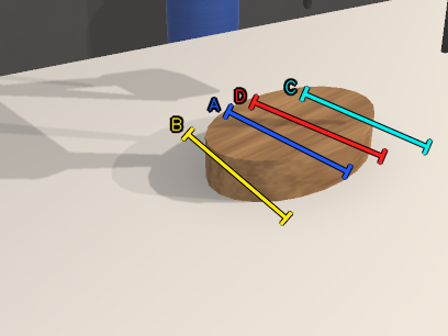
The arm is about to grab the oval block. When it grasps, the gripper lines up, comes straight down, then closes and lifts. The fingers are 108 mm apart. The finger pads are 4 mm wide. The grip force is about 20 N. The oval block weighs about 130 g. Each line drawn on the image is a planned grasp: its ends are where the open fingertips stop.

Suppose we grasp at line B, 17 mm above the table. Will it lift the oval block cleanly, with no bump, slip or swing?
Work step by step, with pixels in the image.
Open fingertips: (187, 134) and (286, 218)
Way in: clear.
The fingers overlap it by 9 mm from their tips.
They only catch its edge, so the first finger pushes it aside.
Answer: No.
